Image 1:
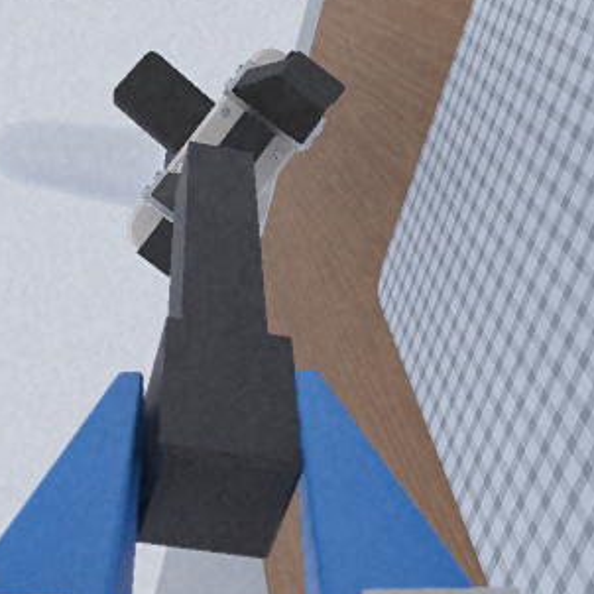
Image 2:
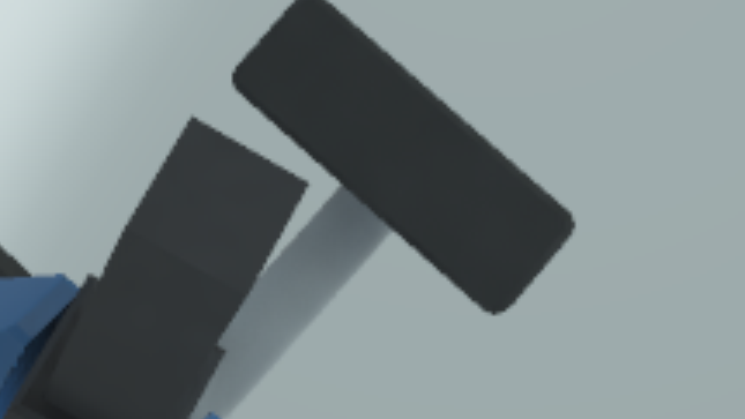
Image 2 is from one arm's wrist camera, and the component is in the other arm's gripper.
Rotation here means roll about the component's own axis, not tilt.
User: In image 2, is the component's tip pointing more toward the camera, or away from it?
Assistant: toward

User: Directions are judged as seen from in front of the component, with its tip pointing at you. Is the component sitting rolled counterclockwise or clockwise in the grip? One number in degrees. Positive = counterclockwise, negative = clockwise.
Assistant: 14
